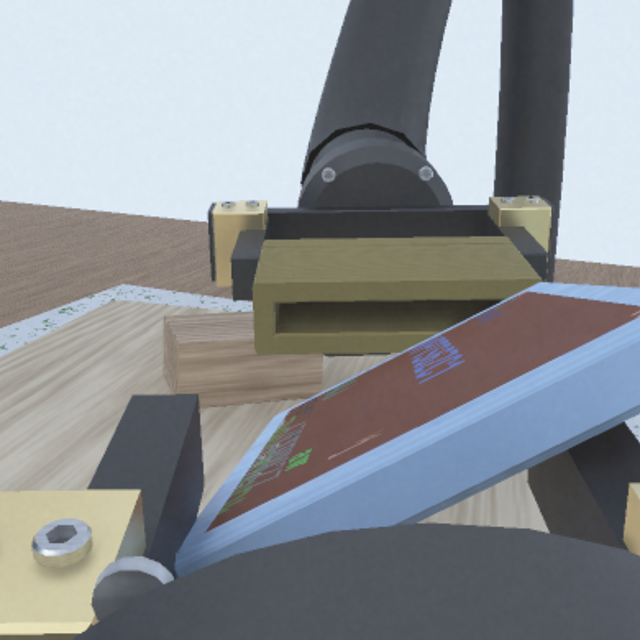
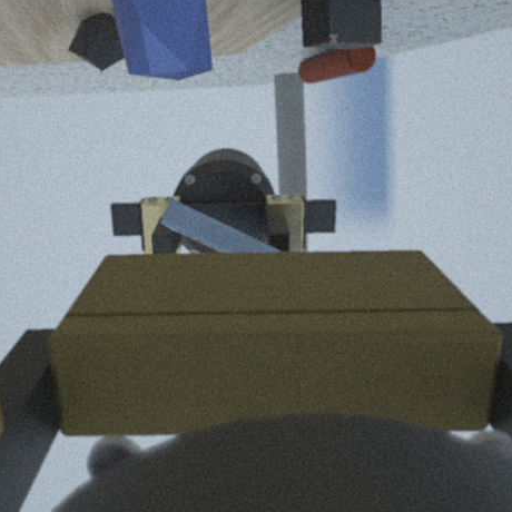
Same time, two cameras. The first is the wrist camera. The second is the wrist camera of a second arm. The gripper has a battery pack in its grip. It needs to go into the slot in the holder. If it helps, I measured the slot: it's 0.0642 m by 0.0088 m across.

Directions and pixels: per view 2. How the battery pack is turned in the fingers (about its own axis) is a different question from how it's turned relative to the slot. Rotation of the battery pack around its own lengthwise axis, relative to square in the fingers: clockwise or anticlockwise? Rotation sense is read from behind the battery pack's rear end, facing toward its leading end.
Anticlockwise
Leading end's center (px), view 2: [258, 254]
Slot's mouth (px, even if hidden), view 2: [263, 291]
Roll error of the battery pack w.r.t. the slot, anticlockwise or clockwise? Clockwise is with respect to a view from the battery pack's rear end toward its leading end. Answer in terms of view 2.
Anticlockwise
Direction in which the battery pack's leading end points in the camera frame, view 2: [0.07, 0.00, -1.00]
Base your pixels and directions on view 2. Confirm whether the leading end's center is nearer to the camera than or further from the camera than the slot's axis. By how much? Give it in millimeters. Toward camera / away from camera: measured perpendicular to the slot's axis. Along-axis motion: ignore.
4.1 mm further
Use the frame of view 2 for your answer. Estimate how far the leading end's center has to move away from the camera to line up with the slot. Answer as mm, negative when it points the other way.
-4.1
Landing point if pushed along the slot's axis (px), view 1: [397, 302]
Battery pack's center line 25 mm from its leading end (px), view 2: [250, 253]
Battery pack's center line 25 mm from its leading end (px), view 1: [419, 381]
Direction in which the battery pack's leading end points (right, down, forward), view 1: [0.08, 0.03, 1.00]
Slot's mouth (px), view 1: [397, 317]
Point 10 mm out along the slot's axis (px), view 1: [401, 332]
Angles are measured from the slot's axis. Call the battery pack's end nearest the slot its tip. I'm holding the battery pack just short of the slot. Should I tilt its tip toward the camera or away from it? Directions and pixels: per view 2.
Away from the camera.
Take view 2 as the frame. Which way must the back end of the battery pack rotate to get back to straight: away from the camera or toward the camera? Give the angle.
Toward the camera, 18°
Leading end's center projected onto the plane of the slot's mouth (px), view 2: [263, 307]
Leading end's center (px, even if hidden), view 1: [414, 365]
